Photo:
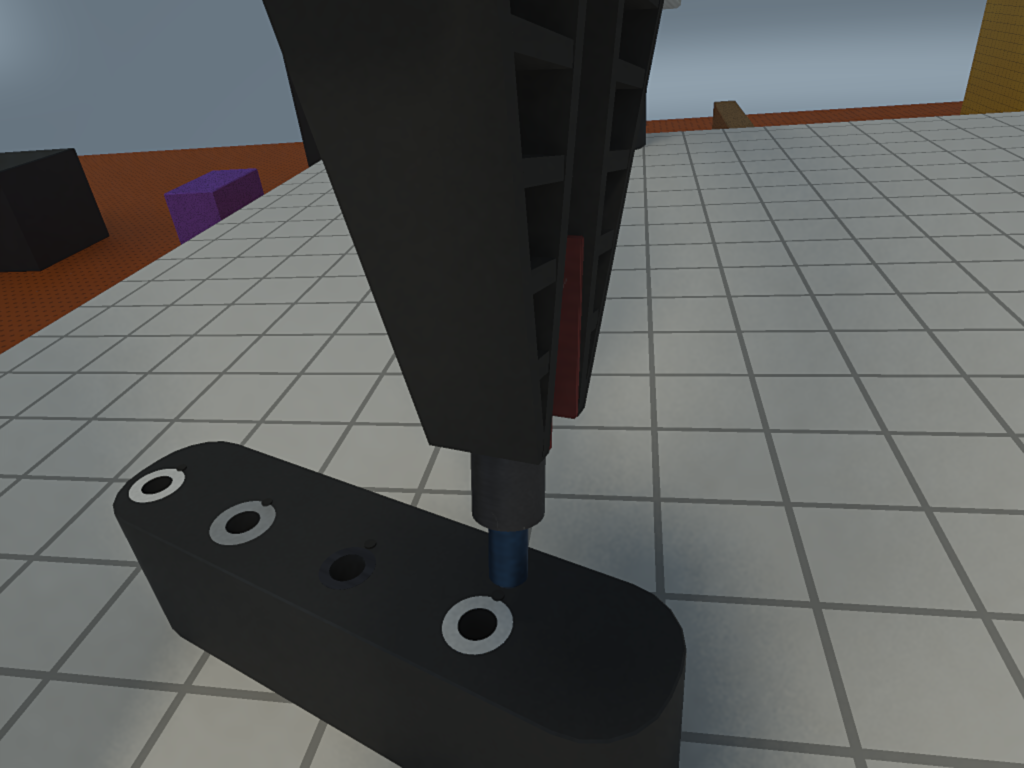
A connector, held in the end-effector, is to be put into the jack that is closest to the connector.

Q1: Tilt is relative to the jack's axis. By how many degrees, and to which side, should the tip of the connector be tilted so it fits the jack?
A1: 6.3° to the right
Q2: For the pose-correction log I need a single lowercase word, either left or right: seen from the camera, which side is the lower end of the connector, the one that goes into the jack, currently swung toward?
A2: left
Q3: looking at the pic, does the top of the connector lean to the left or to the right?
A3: right
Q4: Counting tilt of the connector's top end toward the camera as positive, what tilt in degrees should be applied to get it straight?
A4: 9.8°
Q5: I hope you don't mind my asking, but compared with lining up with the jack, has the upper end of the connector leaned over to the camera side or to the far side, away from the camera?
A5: Far side
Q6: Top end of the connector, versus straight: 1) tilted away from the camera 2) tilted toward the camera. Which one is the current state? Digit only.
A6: 1
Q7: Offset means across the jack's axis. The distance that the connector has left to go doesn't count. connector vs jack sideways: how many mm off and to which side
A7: 5.3 mm, right
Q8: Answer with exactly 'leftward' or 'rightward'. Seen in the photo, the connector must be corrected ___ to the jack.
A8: leftward
